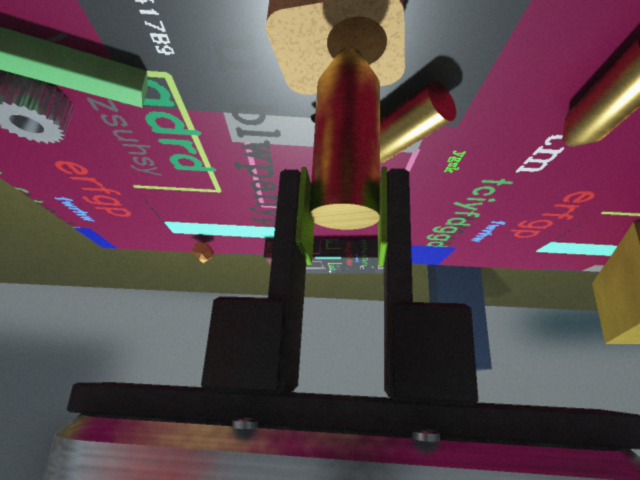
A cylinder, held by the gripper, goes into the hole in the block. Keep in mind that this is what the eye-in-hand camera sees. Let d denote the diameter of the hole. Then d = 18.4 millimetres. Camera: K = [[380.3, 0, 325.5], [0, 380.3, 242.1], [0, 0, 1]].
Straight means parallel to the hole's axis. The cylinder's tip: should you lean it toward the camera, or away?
away
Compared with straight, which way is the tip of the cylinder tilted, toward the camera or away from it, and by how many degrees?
Toward the camera, 4°
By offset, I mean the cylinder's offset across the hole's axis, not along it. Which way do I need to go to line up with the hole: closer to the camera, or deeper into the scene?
Deeper into the scene.
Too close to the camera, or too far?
Too close.
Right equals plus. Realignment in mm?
2.2 mm
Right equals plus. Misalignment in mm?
-2.2 mm
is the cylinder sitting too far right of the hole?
no
